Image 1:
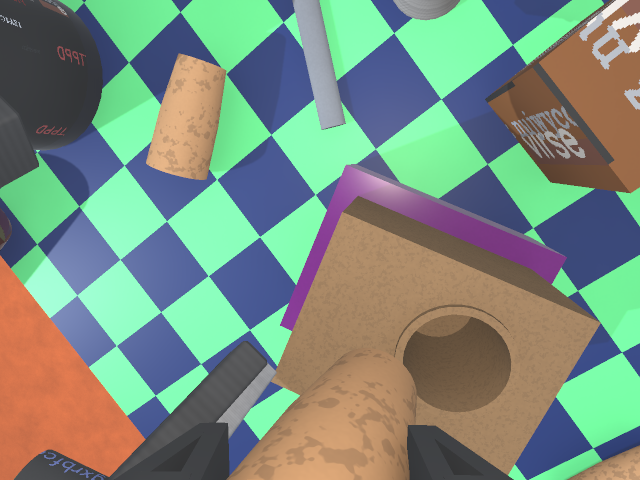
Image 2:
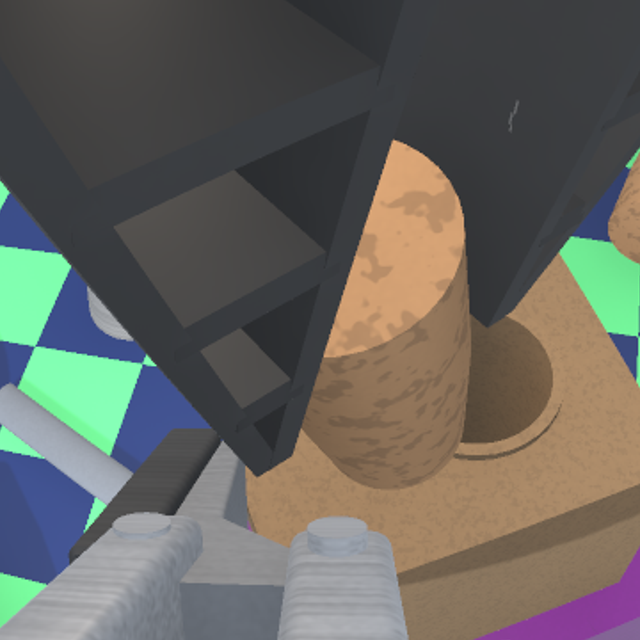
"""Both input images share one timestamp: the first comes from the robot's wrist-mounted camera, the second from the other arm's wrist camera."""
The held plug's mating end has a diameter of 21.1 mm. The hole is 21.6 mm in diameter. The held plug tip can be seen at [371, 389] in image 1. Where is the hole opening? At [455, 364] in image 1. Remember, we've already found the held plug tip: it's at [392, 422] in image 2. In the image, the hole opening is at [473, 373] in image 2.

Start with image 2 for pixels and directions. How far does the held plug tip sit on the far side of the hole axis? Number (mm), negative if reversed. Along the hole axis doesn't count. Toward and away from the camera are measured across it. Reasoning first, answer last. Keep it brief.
Image 2: tip at [392, 422], hole at [473, 373]
Image 1: tip at [371, 389], hole at [455, 364]
Let g be the gap along the axis, d the offset away from image 2's camera, and s the offset to the right in image 2
s ≈ -9.7 mm
In image 2 it looks -7.0 mm out along the axis: 0.55 g + 0.84 d + 0.06 s = -7.0
In image 1 it looks 1.1 mm out along the axis: 0.45 g - 0.35 d + 0.82 s = 1.1
Solving: g = 9.4 mm, d = -13.8 mm
So: -13.8

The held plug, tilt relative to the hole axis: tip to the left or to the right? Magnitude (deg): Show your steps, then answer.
Tip at [392, 422]
30 mm back along its center line: [350, 296]
If it were straight, that would be at [394, 261]
The difference has a component of 39.6 px to the left
At about 10.77 px/mm, that's 39.6 / 10.77 = 3.7 mm
Its rear end leans asin(3.7 / 30) = 7° that way, so its tip points to the right
So: Right, 7°

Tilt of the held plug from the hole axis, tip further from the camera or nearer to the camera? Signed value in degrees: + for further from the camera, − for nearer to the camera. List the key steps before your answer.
Tip at [392, 422]
30 mm back along its center line: [350, 296]
If it were straight, that would be at [394, 261]
The difference has a component of 35.2 px nearer to the camera
At about 8.52 px/mm, that's 35.2 / 8.52 = 4.1 mm
Its rear end leans asin(4.1 / 30) = 8° that way, so its tip points further from the camera
So: +8

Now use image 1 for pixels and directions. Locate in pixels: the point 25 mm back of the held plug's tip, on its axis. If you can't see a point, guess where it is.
[330, 478]

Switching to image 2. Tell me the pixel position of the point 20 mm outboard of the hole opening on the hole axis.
[485, 281]

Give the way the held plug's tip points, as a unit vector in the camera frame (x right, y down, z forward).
[0.11, 0.45, 0.88]

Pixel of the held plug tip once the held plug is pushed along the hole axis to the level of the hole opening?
[392, 458]

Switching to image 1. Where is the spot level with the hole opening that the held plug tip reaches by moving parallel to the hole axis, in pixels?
[373, 367]
